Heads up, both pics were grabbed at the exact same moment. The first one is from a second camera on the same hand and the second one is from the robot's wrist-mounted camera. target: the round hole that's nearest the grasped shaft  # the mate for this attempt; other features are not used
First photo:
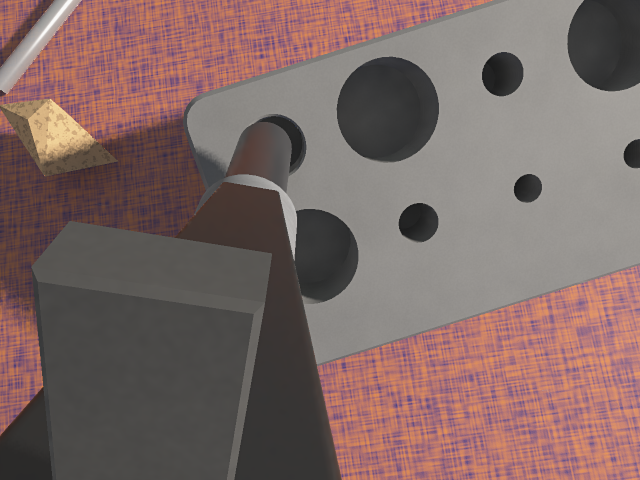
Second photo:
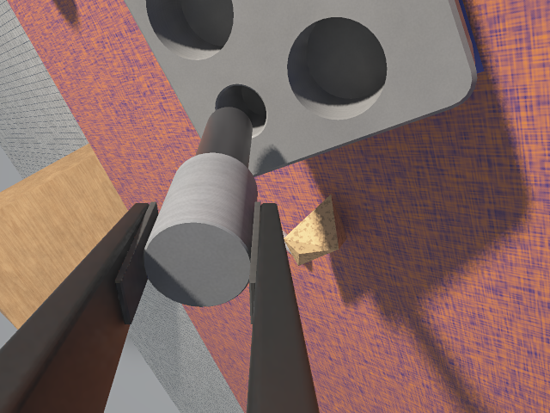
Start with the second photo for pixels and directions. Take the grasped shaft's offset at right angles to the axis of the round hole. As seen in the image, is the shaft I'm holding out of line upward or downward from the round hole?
downward

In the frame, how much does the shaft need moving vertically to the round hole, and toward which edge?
3.0 mm, toward the top edge

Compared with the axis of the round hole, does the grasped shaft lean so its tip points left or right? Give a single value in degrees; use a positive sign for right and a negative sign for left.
-19

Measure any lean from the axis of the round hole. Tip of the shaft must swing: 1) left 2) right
2
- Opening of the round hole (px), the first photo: (273, 147)
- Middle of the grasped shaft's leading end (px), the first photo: (264, 147)
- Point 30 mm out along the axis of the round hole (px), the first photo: (271, 151)
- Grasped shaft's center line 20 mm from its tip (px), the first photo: (259, 169)
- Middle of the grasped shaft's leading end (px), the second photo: (229, 129)
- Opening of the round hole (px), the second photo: (240, 112)
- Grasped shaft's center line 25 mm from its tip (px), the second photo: (224, 152)
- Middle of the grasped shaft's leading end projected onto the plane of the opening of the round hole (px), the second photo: (241, 118)
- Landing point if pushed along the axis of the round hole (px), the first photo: (266, 146)

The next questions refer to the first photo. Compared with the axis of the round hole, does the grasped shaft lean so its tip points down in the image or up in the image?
Up

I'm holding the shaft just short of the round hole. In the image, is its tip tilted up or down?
Up

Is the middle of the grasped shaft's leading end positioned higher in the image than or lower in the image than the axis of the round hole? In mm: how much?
0.4 mm higher
